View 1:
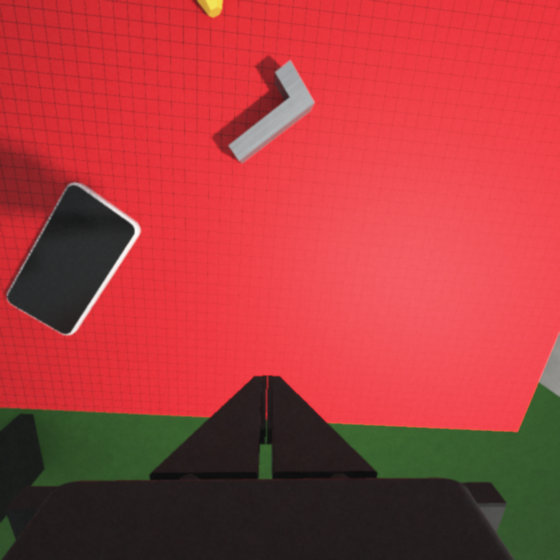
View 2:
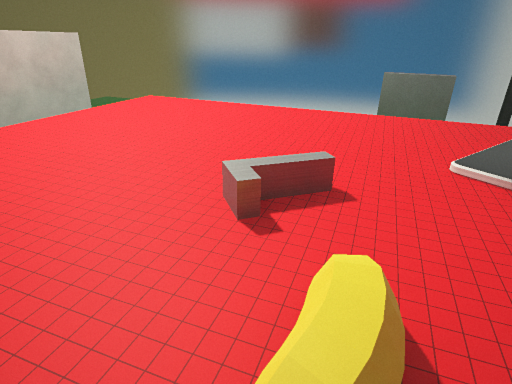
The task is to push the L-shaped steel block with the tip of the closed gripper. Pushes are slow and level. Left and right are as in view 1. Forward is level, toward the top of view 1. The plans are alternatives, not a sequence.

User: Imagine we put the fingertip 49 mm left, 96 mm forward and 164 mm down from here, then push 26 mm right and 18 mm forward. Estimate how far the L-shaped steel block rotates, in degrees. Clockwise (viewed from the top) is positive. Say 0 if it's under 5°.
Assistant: 0

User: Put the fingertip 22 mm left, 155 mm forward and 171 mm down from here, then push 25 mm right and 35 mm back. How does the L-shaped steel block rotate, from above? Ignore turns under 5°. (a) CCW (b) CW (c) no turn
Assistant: a

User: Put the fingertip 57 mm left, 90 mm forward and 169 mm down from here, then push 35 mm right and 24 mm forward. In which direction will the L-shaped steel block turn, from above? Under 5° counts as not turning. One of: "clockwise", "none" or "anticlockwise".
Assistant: none

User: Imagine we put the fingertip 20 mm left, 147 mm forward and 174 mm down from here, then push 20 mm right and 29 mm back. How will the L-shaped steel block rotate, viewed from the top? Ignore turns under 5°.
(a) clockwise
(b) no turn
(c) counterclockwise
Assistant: c

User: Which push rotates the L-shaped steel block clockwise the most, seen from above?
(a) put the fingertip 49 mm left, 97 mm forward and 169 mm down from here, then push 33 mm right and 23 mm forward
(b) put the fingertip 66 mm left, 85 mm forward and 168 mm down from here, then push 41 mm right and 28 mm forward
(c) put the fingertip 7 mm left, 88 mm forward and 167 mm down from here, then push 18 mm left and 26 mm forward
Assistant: (c)
